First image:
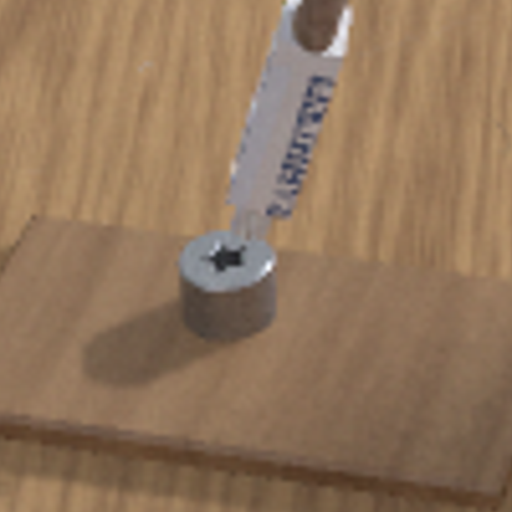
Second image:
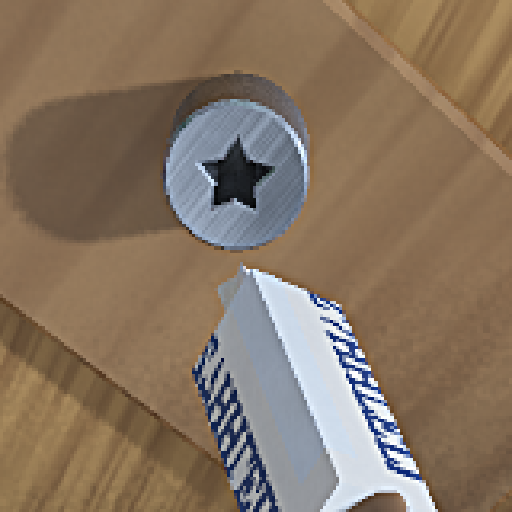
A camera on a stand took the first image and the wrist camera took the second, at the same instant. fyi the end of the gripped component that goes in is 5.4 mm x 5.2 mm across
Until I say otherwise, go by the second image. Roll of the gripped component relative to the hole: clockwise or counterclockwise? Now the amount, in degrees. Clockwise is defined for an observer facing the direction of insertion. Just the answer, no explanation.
counterclockwise, 10.6 degrees

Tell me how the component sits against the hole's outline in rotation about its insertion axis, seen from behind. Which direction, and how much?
Counterclockwise, 10.6 degrees

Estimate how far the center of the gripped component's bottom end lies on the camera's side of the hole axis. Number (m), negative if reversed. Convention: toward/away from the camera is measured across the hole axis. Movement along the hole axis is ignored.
-0.0068

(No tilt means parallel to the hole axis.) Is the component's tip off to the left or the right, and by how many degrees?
The left, 15.1°

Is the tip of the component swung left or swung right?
It's swung left.

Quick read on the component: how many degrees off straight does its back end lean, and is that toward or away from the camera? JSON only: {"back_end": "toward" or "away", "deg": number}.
{"back_end": "away", "deg": 8.6}

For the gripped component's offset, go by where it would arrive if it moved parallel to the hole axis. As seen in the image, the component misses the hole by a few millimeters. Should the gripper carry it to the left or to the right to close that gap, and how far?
To the left, 1.8 mm

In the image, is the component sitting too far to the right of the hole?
Yes
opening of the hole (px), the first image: (225, 257)
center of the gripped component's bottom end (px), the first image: (247, 232)
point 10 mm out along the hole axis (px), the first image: (222, 202)
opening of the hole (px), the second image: (235, 178)
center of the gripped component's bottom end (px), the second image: (244, 286)
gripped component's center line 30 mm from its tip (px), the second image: (323, 481)
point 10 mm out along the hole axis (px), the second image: (231, 214)
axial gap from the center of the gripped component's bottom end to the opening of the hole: 0.0090 m
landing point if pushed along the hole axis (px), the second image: (247, 251)
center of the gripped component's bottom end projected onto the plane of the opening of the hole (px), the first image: (250, 282)

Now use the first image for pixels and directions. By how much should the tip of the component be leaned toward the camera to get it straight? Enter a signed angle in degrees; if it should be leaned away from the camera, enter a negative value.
4.9°

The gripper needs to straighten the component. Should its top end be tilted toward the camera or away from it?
away
